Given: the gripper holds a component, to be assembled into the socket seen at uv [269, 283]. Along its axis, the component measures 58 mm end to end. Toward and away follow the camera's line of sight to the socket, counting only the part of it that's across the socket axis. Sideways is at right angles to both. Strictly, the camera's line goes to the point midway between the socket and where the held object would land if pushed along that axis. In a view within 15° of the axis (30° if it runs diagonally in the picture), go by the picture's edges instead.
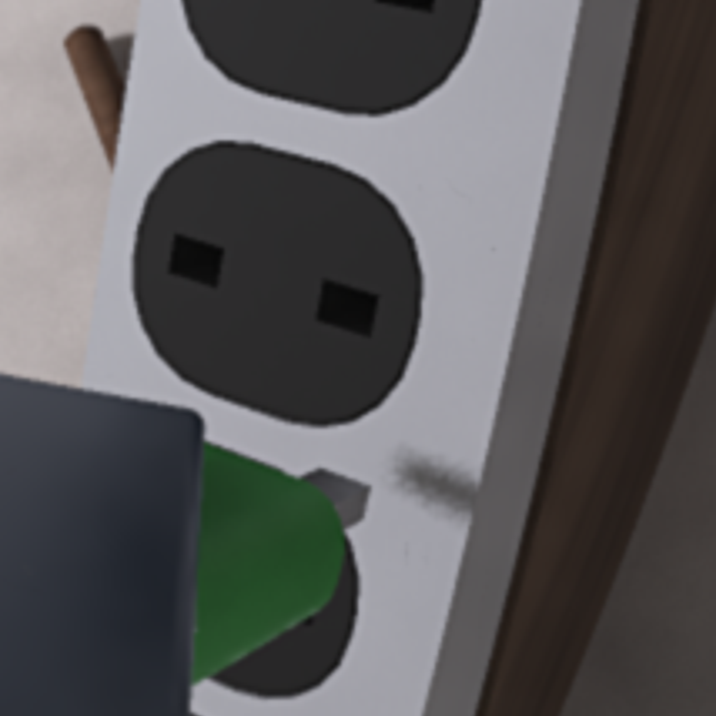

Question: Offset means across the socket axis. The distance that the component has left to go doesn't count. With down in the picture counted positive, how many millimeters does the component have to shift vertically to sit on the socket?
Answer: -19 mm
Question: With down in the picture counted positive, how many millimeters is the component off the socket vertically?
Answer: 19 mm
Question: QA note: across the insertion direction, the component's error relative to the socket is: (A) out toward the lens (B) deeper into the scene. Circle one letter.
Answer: A
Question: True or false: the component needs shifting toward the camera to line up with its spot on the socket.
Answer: False
